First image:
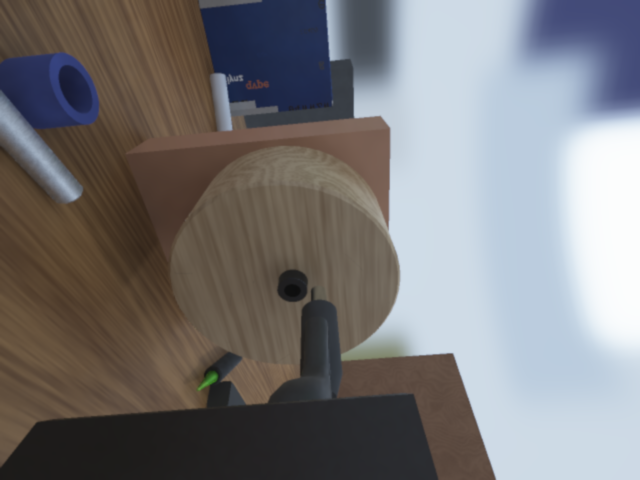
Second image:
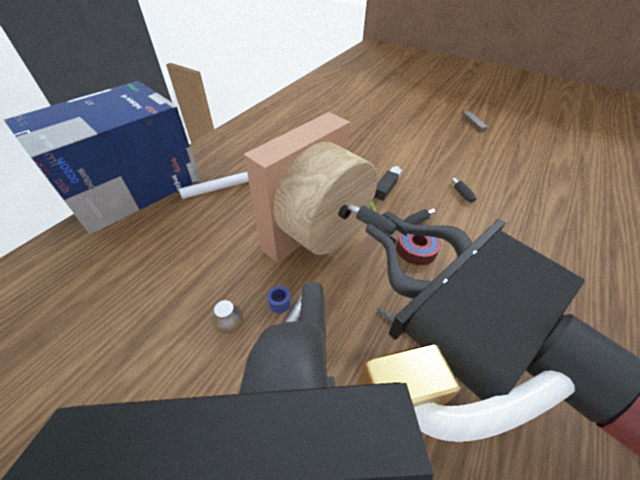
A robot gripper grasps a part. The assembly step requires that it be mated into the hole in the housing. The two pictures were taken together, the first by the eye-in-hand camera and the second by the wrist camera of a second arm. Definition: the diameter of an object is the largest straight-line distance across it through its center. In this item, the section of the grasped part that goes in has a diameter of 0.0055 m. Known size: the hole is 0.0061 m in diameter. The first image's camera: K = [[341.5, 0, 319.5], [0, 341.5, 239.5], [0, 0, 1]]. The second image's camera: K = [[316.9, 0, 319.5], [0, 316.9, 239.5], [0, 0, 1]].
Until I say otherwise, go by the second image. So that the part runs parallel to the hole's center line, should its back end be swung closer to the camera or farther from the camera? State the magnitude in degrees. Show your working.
If it were straight, the part would be seen about 64° from end-on
It's seen about 66° from end-on
Its back end leans 66 - 64 = 2° farther from the camera, so its tip points closer to the camera
=> 2° closer

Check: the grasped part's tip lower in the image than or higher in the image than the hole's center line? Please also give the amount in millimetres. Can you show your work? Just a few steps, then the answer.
Tip at (349, 206), hole at (347, 213)
Gap along the axis ≈ 1.2 mm
Pushed straight in, it lands at (348, 205)
Its miss has a component of 7.5 px up in the image
Scale that way ≈ 1.25 px/mm
Offset = 7.5 / 1.25 = 6.0 mm
=> 6.0 mm higher

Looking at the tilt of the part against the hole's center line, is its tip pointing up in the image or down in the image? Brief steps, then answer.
Tip at (349, 206)
30 mm back along its center line: (381, 223)
If it were straight, that would be at (379, 224)
The difference has a component of 1.9 px up in the image
At about 1.34 px/mm, that's 1.9 / 1.34 = 1.4 mm
Its back end leans asin(1.4 / 30) = 3° that way, so its tip points down in the image
=> down

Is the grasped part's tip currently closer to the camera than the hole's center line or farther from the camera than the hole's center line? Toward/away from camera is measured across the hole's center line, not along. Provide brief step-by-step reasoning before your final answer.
The second image: tip at (349, 206), hole at (347, 213)
The first image: tip at (318, 289), hole at (292, 290)
Let g be the gap along the axis, d the offset away from the second image's camera, and s the offset downward in the second image
s ≈ -6.1 mm
In the second image it looks -2.1 mm out along the axis: 0.9 g + 0.43 d + 0.01 s = -2.1
In the first image it looks 9.3 mm across the axis (right is positive): -0.6 d - 0.8 s = 9.3
Solving: g = 1.3 mm, d = -7.4 mm
=> closer
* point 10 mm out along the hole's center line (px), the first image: (290, 309)
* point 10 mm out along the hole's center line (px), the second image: (356, 219)
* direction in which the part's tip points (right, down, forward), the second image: [-0.76, -0.49, 0.43]
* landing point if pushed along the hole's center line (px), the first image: (318, 287)
